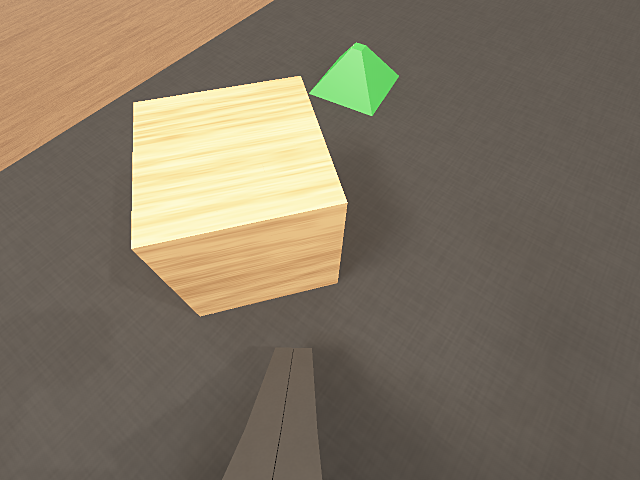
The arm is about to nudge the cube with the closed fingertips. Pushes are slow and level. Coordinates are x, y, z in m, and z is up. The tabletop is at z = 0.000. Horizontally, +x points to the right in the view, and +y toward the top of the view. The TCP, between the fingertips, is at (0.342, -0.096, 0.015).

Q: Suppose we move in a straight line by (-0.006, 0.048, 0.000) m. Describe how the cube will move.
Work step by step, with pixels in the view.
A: The push goes from (294, 358) to (285, 247).
In the view, it goes mostly up.
The center of mass is at (247, 203). Projected to the push's height, it's at (254, 224).
The push's line passes right of the center of mass.
Pushing up, right of the center of mass, turns it counterclockwise.
Answer: It slides, and turns counterclockwise by about 10° (seen from above).

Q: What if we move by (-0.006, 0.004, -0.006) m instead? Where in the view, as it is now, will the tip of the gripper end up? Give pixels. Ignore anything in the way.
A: (281, 351)

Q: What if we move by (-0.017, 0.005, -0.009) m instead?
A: (254, 349)
